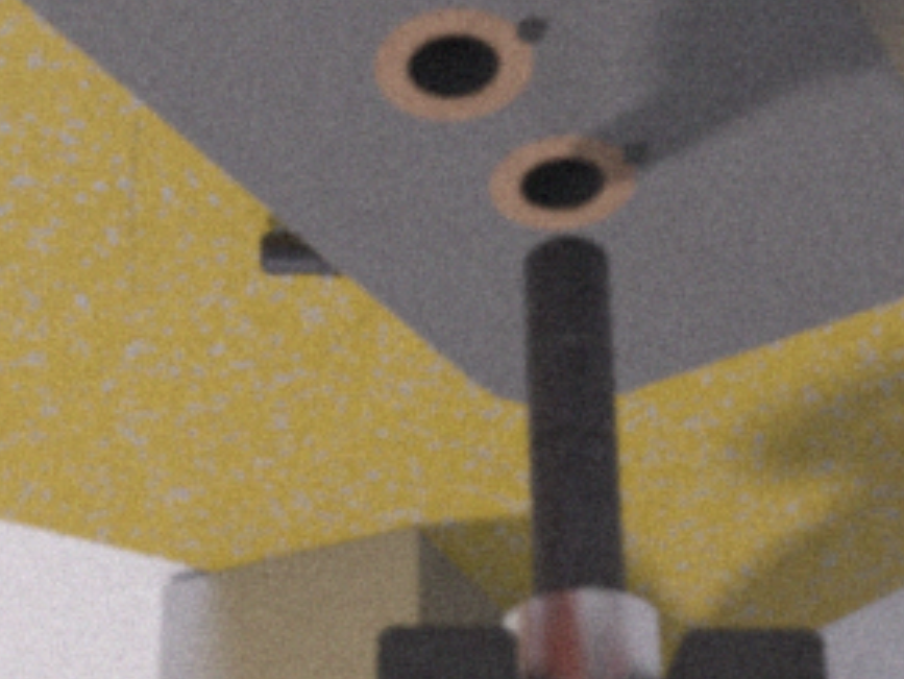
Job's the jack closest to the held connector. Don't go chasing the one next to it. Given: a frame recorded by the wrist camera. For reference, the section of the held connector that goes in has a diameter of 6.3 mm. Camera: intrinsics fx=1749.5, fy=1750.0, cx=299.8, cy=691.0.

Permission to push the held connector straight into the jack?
Yes. It's lined up and straight, so push it straight in.
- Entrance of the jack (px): [562, 184]
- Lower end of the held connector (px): [565, 252]
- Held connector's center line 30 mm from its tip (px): [580, 622]
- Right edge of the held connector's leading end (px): [595, 250]
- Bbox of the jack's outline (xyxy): [518, 155, 606, 211]
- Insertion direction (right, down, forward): [0.02, -0.93, 0.38]
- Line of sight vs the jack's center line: 52°
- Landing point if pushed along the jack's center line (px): [562, 184]
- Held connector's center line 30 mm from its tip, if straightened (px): [582, 622]
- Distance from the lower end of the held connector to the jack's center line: 0.00 cm
